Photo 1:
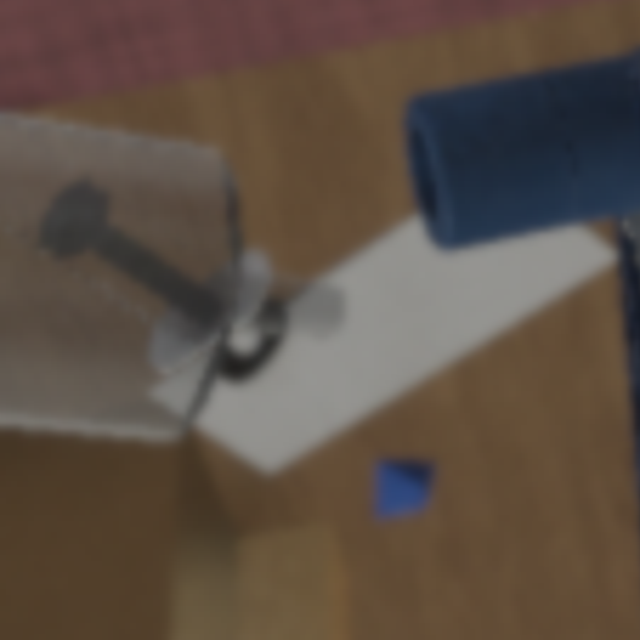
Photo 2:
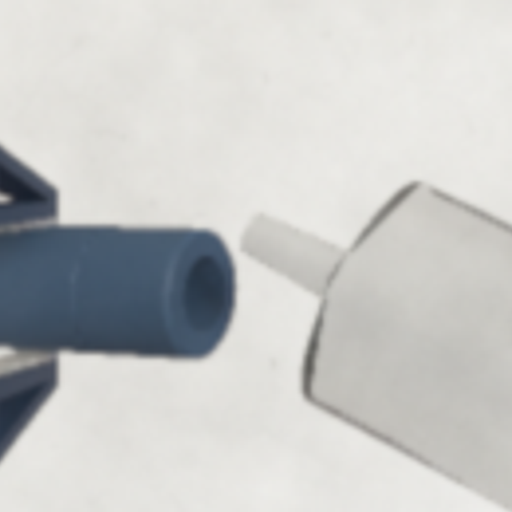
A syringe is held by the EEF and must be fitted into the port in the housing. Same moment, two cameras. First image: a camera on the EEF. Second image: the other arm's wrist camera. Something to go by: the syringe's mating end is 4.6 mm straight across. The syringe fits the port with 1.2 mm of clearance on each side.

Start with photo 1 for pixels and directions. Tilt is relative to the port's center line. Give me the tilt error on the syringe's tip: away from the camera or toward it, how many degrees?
Away from the camera, 16°

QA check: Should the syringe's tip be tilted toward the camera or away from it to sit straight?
The tip should be tilted 16° toward the camera.

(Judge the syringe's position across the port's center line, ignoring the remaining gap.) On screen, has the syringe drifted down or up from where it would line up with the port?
Down

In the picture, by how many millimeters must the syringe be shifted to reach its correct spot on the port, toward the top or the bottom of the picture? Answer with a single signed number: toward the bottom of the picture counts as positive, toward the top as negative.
-9 mm

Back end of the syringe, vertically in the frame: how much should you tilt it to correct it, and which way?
18°, down

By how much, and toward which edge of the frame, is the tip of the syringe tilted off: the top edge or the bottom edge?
18° toward the bottom edge
